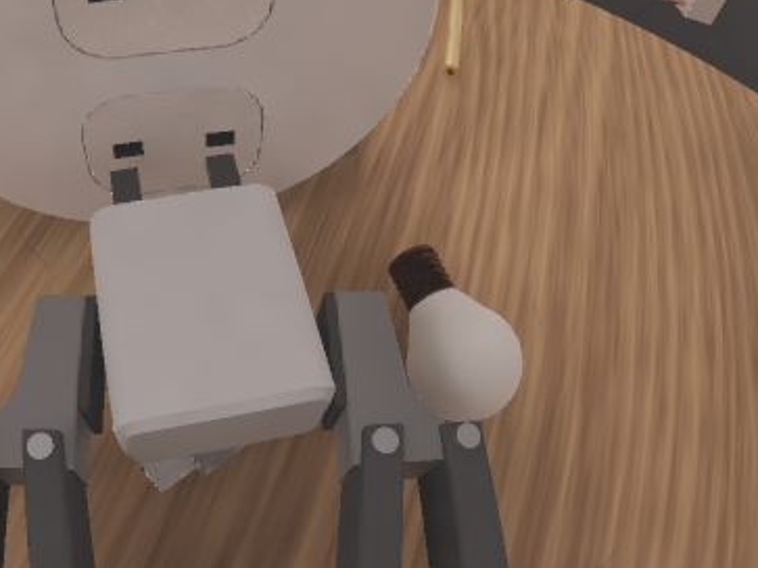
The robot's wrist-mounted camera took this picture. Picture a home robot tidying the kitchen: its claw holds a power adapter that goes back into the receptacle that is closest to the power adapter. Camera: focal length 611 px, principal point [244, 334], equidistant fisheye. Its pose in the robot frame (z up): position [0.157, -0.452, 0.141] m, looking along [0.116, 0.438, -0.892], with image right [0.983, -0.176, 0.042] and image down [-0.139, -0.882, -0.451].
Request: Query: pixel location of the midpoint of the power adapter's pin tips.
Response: [171, 165]
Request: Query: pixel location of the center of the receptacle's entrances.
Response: [174, 144]
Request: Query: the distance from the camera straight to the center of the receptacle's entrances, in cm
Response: 14.7 cm
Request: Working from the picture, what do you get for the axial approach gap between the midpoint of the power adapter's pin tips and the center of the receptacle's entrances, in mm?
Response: 7.3
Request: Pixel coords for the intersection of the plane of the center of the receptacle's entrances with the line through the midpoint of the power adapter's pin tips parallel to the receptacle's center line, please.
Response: [168, 143]
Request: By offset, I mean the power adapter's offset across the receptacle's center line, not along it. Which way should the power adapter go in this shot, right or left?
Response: It should go right.
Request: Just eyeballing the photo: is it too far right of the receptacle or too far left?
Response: It's too far left.
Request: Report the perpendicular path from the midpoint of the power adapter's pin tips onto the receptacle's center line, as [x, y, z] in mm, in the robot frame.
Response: [1.3, 0.0, -0.3]
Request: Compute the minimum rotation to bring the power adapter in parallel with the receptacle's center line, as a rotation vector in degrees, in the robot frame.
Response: [0, 0, -2]
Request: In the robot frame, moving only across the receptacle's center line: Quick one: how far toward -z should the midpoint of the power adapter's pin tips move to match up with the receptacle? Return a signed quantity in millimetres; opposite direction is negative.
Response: +0.3
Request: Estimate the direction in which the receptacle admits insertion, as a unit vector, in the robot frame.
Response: [0.00, 1.00, 0.00]
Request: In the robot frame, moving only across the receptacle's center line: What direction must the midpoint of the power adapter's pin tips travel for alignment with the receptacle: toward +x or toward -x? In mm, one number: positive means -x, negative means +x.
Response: -1.3
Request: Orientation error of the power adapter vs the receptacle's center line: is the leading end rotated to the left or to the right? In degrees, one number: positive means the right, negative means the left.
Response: -2
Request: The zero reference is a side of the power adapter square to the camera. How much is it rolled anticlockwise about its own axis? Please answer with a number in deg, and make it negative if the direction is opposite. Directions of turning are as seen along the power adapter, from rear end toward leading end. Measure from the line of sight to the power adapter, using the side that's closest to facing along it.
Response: -5
